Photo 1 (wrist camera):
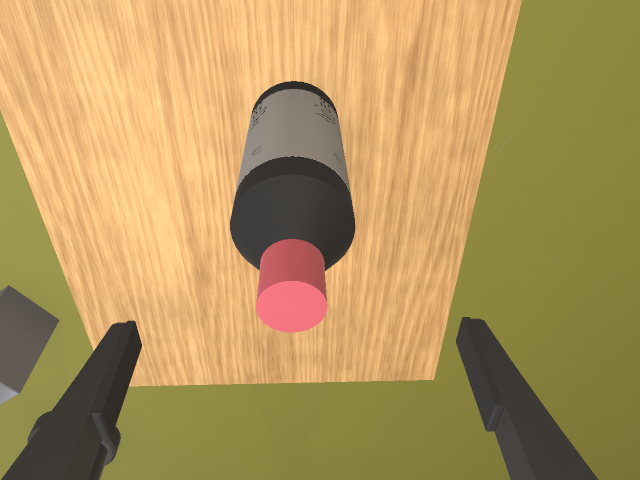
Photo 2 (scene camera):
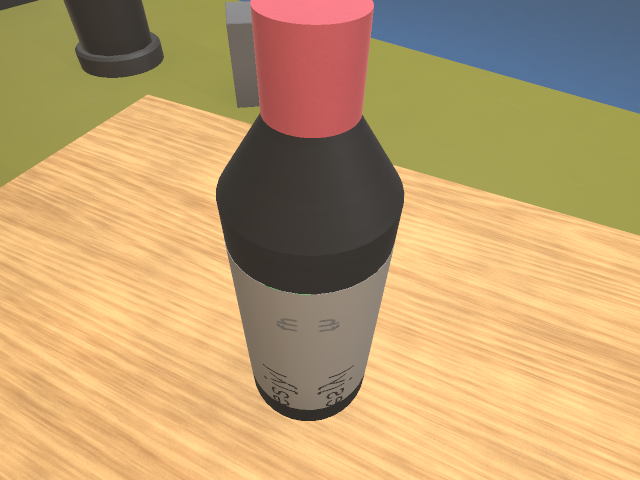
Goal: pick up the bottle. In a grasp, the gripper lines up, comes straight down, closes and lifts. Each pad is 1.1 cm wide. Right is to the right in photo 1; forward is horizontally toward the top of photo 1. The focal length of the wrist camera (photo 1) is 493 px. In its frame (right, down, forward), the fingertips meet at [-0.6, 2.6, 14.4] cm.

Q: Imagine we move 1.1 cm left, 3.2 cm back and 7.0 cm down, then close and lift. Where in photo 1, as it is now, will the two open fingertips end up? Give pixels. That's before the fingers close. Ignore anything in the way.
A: [170, 264] and [381, 263]

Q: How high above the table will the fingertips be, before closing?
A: 14.8 cm

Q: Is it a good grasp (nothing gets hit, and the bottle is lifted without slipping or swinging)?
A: Yes.

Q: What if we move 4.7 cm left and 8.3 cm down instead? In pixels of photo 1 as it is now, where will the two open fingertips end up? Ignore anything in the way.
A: [78, 189] and [299, 189]

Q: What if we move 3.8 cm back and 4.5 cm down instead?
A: [188, 315] and [414, 313]

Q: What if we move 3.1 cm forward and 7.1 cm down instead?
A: [171, 130] and [422, 131]

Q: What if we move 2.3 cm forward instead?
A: [120, 271] and [472, 268]

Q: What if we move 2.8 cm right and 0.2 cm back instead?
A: [238, 335] and [549, 332]

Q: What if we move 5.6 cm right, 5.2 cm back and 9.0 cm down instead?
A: [321, 268] and [504, 266]

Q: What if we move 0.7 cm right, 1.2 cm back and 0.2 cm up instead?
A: [170, 365] and [477, 361]
